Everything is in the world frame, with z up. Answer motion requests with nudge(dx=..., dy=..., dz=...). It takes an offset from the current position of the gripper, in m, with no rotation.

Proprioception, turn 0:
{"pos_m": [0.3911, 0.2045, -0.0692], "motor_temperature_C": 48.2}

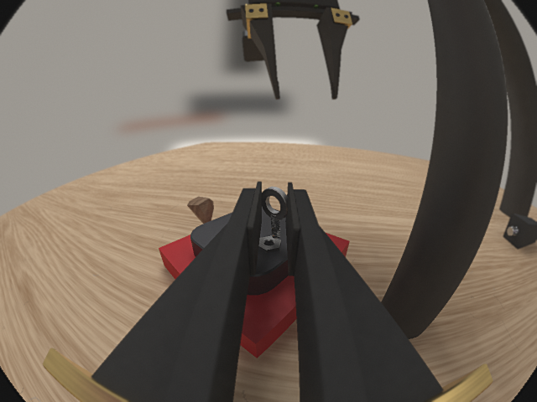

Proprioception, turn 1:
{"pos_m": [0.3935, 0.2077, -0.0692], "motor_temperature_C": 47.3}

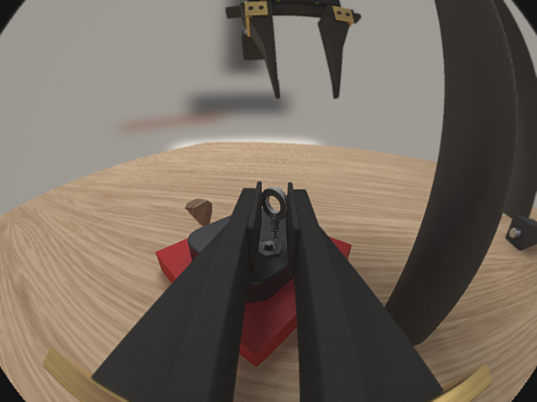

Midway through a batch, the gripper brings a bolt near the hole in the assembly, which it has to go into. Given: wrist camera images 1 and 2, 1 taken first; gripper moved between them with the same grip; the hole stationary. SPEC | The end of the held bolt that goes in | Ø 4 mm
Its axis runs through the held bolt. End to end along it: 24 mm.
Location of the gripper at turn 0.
[0.3911, 0.2045, -0.0692]
